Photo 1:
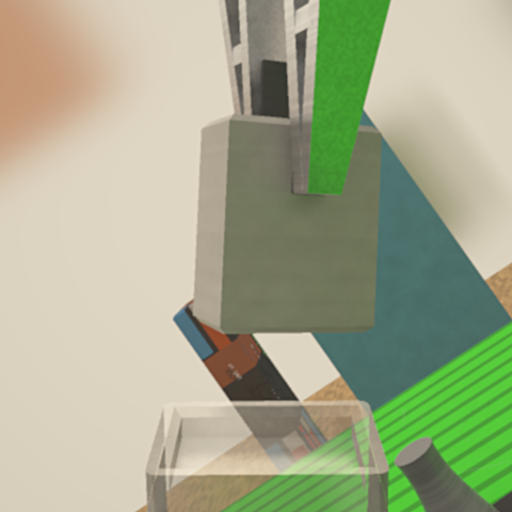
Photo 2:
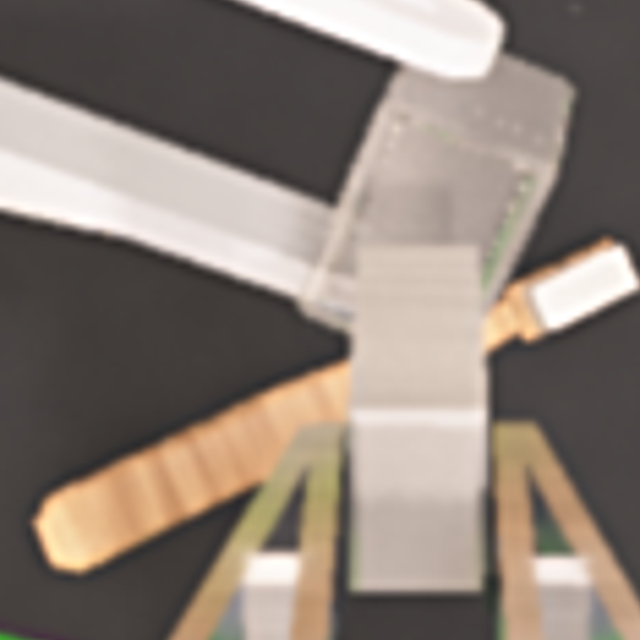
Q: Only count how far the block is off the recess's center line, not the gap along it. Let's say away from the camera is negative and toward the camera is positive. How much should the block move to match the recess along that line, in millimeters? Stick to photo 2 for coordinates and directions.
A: +2.2 mm

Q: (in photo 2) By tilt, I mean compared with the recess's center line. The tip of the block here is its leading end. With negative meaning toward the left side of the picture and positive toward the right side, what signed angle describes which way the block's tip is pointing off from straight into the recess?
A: -11°

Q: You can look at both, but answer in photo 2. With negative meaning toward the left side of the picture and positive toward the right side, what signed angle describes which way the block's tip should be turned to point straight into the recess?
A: +11°

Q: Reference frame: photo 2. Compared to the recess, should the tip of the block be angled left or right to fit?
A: Right.

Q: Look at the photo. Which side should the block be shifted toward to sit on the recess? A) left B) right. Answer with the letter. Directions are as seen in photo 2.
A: A

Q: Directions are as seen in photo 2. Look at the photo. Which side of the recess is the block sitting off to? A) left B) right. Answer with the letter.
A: B

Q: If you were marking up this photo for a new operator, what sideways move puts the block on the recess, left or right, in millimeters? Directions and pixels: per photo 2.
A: Left, 2.4 mm

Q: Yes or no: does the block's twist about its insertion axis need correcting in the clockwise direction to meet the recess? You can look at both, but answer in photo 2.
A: Yes

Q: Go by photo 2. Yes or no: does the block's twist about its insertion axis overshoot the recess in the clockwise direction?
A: No

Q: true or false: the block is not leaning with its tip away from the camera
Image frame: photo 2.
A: true

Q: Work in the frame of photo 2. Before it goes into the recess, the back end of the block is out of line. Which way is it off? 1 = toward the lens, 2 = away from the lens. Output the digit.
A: 2

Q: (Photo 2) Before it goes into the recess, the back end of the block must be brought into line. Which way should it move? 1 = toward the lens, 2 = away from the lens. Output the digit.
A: 1
